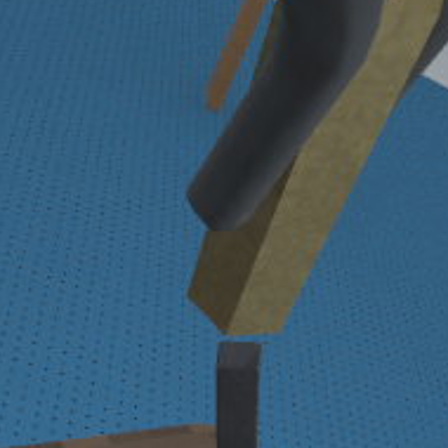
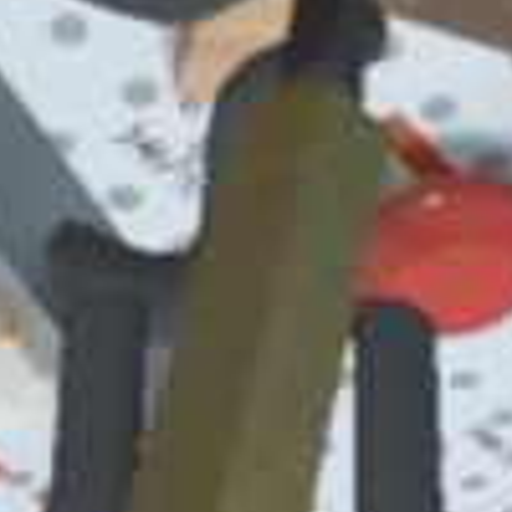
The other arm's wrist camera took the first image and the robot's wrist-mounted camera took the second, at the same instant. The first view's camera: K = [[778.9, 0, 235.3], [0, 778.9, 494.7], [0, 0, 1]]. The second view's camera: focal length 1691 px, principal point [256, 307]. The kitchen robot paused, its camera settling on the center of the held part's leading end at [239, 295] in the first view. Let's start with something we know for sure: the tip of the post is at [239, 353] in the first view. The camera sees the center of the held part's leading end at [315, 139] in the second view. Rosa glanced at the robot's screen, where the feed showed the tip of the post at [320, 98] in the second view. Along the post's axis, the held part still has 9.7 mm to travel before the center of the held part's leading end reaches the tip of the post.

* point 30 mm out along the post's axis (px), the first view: [243, 144]
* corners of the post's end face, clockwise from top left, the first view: [218, 339], [261, 341], [260, 367], [215, 365]
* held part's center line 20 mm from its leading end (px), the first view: [284, 184]
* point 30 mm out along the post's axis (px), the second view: [305, 243]
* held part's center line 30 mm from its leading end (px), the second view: [247, 407]
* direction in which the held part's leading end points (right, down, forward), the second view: [0.20, -0.76, 0.61]
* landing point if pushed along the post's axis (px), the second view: [319, 98]
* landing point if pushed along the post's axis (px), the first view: [238, 353]

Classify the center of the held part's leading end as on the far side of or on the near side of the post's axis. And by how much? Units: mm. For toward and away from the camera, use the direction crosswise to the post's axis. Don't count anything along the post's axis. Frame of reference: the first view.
0 mm

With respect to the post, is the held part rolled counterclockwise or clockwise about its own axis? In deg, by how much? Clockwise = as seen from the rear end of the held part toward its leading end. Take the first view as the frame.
clockwise, 10.2 degrees

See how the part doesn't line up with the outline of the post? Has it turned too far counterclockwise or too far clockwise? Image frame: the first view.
clockwise

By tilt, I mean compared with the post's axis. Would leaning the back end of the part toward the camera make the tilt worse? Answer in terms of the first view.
Yes

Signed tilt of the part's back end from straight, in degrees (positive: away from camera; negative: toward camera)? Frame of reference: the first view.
-18.4°

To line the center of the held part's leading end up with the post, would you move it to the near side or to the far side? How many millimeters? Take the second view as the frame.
0 mm
